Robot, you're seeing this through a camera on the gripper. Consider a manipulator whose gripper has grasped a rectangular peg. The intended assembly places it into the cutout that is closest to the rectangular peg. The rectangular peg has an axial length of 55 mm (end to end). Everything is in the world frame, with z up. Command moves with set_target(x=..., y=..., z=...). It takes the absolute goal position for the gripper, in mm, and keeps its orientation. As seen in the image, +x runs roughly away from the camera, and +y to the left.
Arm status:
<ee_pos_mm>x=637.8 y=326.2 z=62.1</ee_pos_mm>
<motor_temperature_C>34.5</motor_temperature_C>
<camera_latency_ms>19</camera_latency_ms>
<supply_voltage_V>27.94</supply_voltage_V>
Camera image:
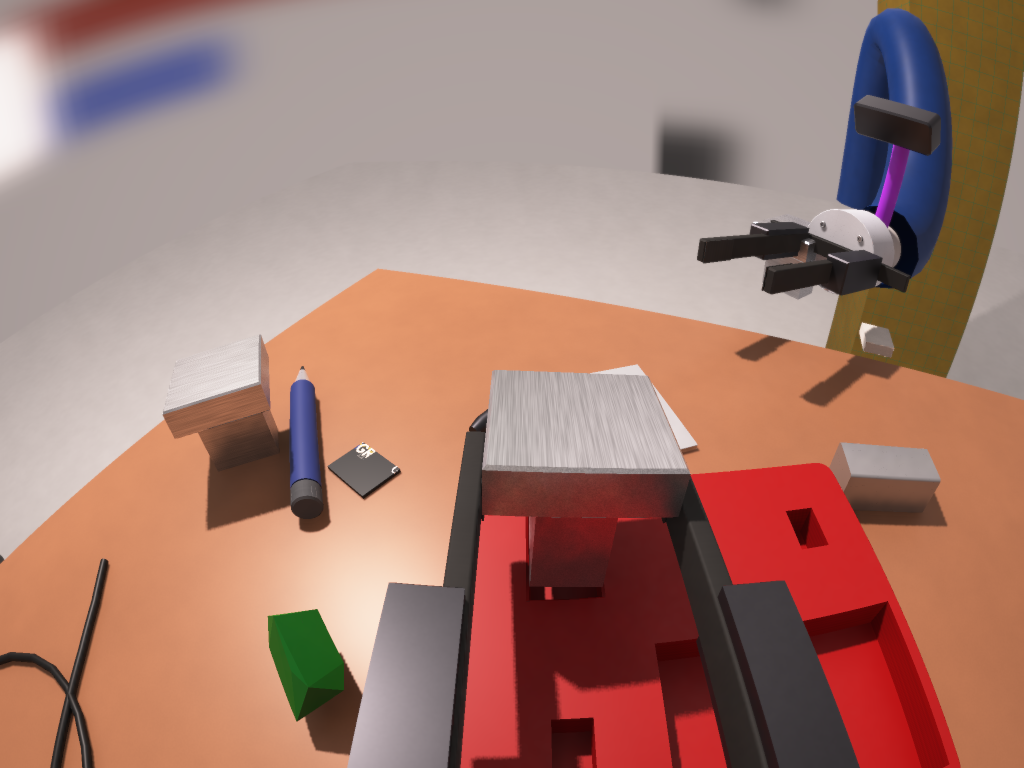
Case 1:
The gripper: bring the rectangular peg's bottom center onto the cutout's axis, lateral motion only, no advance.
set_target(x=637.8, y=326.2, z=62.1)
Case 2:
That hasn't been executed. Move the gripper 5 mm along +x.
set_target(x=642.8, y=326.2, z=62.1)
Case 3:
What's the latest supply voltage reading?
27.94 V
